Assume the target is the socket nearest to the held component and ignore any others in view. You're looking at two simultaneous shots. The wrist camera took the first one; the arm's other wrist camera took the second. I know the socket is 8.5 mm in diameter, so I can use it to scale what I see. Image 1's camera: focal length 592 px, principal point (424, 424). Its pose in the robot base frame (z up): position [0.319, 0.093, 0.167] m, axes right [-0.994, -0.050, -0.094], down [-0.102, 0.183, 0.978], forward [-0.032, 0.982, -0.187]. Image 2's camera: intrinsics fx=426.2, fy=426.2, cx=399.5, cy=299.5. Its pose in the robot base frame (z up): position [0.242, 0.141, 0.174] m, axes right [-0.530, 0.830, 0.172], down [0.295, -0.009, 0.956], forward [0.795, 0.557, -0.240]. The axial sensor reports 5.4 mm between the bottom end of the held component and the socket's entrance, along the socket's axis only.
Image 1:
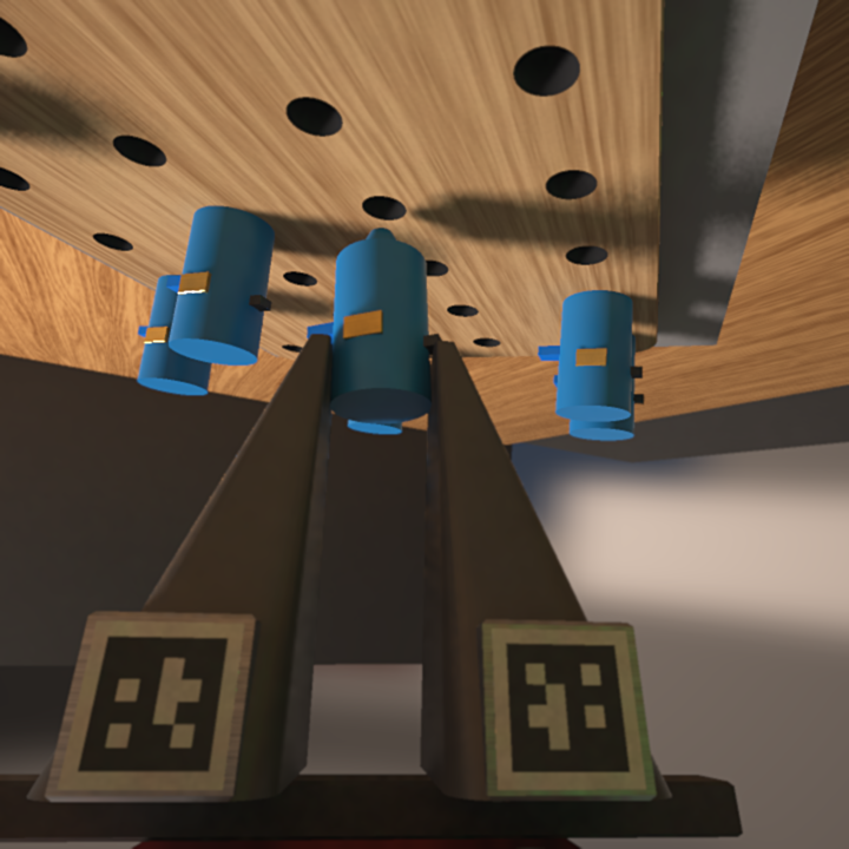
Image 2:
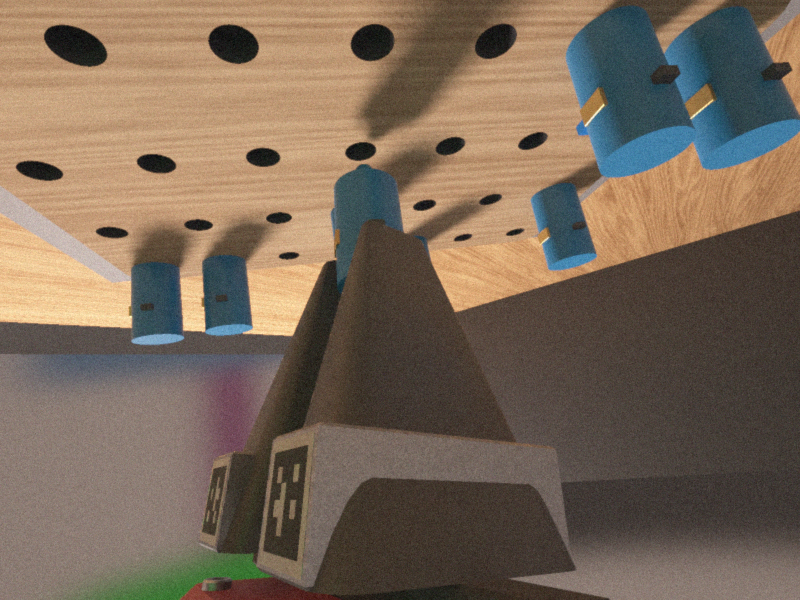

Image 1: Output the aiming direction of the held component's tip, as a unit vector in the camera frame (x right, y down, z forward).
[-0.02, -0.95, 0.32]

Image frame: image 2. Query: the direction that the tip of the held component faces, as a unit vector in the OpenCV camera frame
[-0.10, -0.91, 0.40]

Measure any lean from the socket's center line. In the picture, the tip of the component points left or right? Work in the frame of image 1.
left

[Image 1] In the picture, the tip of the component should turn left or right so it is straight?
right

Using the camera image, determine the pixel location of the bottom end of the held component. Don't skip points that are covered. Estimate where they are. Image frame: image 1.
(381, 234)

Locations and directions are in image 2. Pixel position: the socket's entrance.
(360, 151)

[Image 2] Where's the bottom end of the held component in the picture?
(363, 169)

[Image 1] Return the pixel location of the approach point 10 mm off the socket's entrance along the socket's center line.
(378, 257)

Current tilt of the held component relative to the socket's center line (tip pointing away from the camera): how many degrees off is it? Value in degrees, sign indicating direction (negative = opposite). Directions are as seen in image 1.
9

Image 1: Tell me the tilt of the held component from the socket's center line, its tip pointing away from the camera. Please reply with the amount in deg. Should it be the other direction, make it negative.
9

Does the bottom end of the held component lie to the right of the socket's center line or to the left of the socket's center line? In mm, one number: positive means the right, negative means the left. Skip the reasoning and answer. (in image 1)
0.1

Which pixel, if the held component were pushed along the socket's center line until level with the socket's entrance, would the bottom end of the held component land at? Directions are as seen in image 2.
(360, 151)

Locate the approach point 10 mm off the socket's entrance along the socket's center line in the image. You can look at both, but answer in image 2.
(366, 184)

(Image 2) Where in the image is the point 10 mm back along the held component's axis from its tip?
(366, 200)

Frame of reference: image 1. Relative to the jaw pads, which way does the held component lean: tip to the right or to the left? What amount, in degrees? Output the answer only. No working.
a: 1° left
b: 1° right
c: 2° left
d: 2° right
c

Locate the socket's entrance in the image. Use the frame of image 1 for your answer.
(384, 208)

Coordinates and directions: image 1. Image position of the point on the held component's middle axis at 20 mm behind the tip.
(381, 330)

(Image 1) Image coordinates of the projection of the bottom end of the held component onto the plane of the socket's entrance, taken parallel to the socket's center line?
(384, 208)

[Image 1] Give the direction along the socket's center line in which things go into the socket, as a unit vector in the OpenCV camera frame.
[0.09, -0.98, 0.19]
